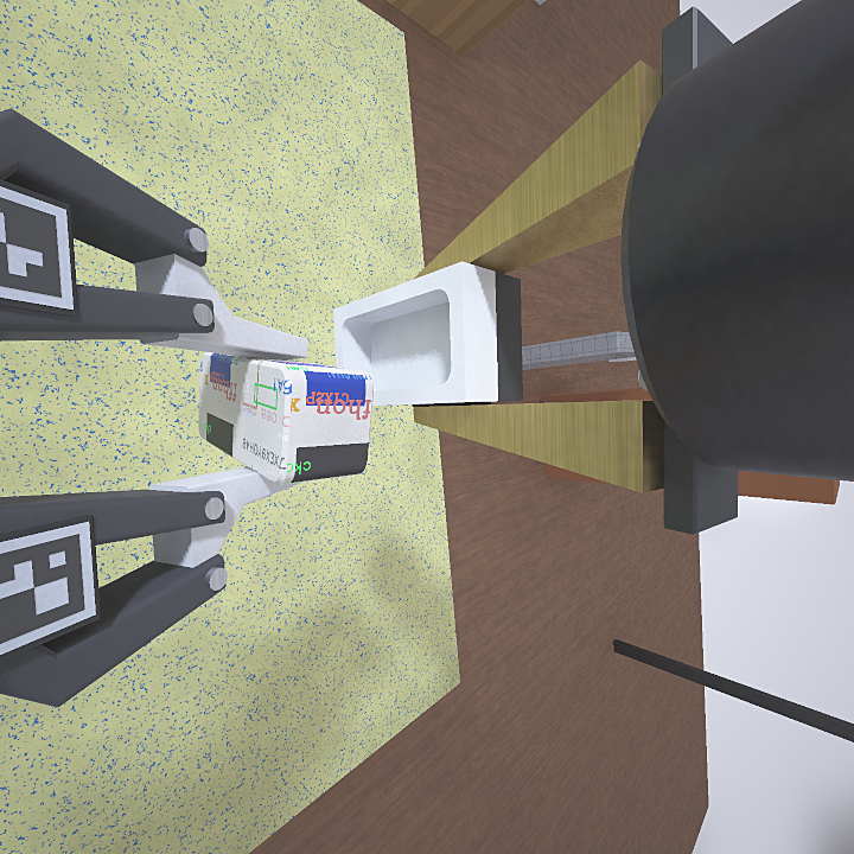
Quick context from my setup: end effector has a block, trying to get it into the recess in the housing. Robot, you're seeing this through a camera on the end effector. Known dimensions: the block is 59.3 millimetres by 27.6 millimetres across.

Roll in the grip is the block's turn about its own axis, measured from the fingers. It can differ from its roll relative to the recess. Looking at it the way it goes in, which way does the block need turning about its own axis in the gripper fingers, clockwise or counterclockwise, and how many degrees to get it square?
10° counterclockwise

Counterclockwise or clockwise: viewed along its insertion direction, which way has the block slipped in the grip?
It has slipped clockwise in the grip.

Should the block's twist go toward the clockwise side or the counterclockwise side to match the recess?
counterclockwise

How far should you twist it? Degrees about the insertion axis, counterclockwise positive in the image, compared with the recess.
+10

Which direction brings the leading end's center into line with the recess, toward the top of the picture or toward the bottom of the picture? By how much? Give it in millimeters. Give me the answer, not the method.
Up, 20.5 mm

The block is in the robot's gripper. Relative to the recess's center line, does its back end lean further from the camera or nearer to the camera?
Nearer

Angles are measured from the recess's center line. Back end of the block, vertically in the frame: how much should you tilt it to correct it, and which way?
2°, down

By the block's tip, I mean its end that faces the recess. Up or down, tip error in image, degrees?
Down 2°

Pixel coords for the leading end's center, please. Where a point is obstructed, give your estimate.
(314, 409)

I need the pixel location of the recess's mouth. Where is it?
(388, 347)

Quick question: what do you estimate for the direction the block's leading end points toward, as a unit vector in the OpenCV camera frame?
[0.71, -0.03, 0.70]

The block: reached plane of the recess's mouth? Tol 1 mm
No

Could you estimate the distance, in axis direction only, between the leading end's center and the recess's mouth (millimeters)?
29.1 mm

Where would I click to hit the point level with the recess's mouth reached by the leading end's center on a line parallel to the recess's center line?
(390, 406)
